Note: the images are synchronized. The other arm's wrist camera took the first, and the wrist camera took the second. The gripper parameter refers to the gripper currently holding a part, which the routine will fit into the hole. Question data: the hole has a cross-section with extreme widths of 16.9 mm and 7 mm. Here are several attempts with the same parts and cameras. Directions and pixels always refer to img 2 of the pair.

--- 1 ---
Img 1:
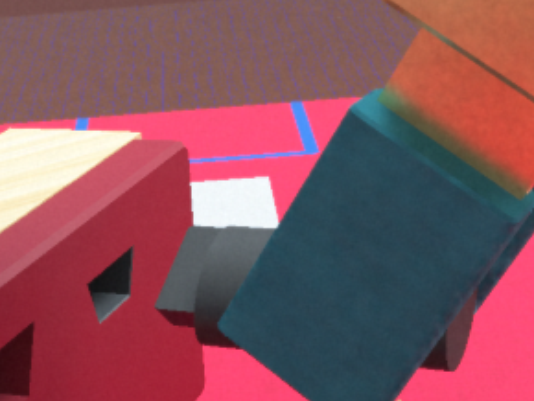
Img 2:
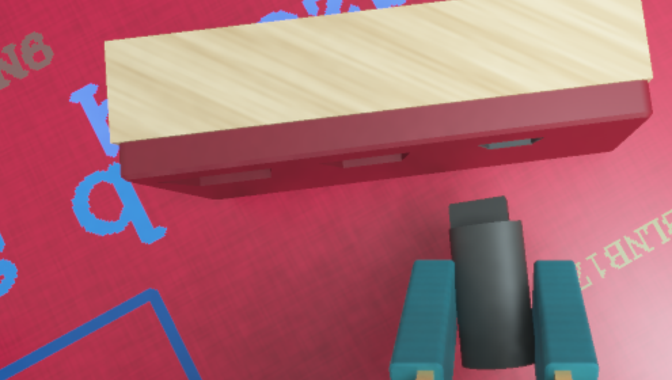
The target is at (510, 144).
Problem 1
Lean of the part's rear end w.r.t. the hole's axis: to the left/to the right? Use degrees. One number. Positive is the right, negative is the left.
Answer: -1
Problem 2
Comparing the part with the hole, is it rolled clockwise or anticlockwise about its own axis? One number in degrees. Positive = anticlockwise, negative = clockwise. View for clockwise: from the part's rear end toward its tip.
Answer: 27
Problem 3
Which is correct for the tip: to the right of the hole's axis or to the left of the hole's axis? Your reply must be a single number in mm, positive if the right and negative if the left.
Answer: -9
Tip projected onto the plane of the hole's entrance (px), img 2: (475, 144)

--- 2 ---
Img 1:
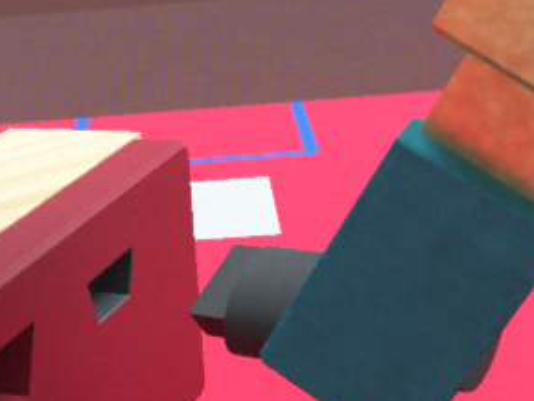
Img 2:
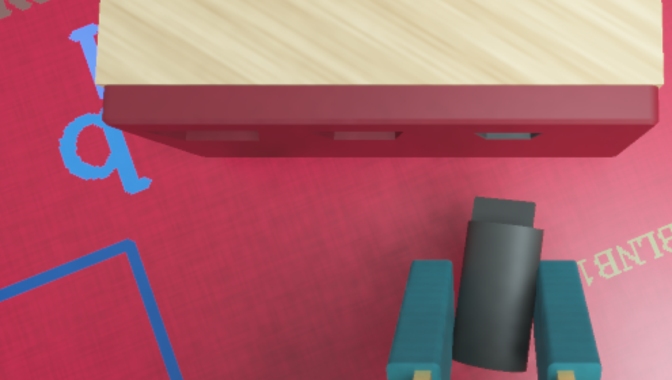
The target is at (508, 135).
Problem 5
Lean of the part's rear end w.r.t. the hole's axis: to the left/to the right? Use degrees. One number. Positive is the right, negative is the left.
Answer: -8
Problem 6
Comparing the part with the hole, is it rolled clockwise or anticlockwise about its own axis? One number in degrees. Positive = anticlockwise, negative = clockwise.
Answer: 19
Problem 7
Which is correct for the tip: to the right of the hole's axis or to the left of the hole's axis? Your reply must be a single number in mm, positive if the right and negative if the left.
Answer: 0
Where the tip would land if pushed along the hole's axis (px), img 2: (508, 135)

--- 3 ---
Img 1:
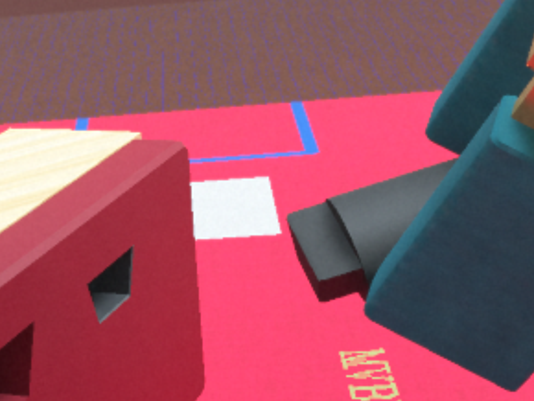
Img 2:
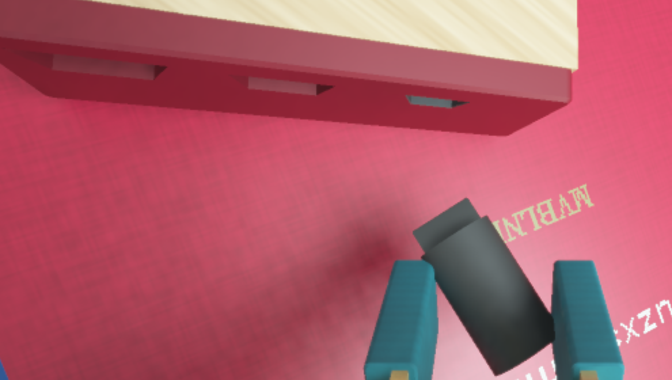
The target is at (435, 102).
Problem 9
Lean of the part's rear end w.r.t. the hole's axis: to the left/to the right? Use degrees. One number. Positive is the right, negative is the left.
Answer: 33
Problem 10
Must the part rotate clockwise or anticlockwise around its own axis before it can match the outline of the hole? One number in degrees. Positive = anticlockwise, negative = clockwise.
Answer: -21
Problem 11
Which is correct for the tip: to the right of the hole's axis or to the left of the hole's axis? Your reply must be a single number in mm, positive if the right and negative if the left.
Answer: 2
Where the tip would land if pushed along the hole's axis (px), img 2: (441, 96)

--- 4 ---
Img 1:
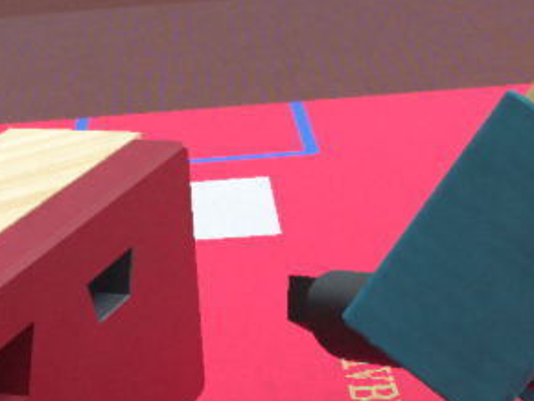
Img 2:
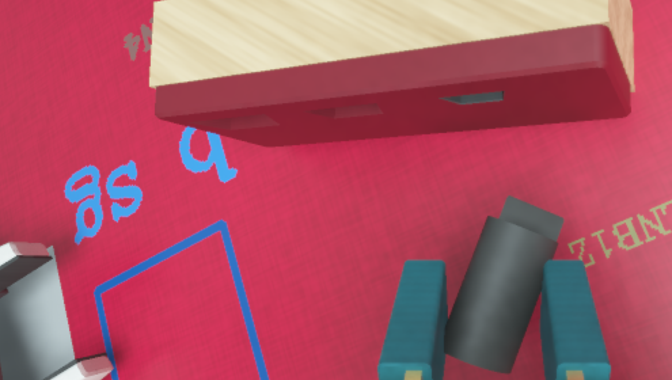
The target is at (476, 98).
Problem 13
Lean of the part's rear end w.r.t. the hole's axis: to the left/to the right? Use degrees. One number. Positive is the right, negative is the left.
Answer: -21
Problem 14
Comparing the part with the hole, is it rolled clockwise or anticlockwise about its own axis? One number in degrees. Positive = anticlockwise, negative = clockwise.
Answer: -38
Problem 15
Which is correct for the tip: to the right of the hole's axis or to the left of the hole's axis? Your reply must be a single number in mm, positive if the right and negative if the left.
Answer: 14
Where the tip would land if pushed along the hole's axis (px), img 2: (531, 100)
